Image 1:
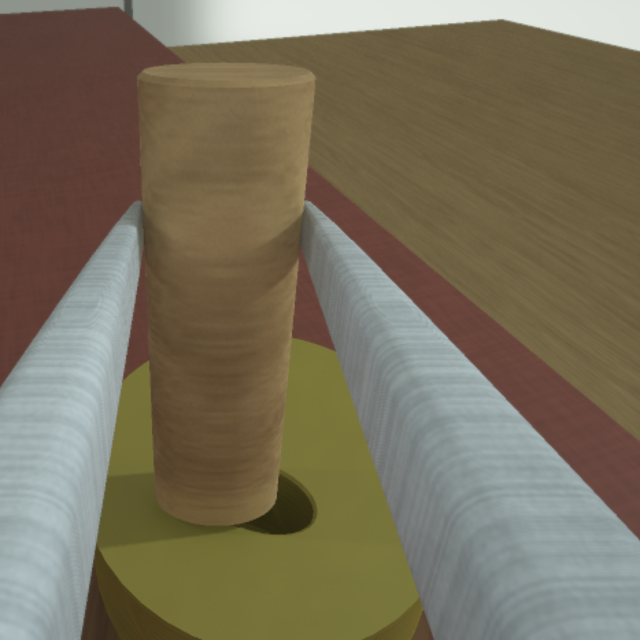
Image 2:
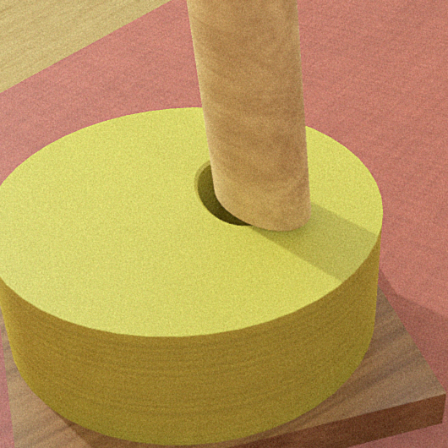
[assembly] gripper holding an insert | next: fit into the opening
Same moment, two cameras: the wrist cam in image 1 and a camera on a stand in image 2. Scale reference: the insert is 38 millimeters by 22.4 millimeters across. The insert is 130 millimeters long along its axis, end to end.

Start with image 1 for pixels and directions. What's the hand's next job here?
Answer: Swing the insert's back end 4.5° toward the viewer, pivoting on its tip. Twist it 22.4° clockwise, as seen from its back end. Move the insert 12 mm to the right and 2 mm away from the viewer. Then slide it straight in.
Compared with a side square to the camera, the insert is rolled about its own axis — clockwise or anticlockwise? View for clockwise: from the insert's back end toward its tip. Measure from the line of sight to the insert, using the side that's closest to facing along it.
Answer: anticlockwise
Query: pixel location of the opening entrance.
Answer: (253, 493)
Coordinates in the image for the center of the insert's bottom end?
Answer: (215, 495)
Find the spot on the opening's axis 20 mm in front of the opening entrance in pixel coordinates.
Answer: (256, 452)
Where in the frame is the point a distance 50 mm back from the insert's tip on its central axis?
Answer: (218, 370)
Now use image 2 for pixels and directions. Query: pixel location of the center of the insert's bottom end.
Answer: (262, 201)
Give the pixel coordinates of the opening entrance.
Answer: (234, 189)
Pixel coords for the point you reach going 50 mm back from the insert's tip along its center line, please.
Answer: (246, 54)
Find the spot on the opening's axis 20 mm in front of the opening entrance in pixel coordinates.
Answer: (232, 134)
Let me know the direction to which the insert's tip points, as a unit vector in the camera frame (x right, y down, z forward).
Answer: [0.07, 0.76, 0.64]
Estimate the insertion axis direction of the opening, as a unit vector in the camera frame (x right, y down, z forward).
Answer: [0.00, 0.79, 0.61]
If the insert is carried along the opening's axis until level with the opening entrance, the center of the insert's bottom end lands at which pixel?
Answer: (262, 204)
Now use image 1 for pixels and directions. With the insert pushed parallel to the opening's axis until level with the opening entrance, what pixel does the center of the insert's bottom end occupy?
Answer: (215, 497)
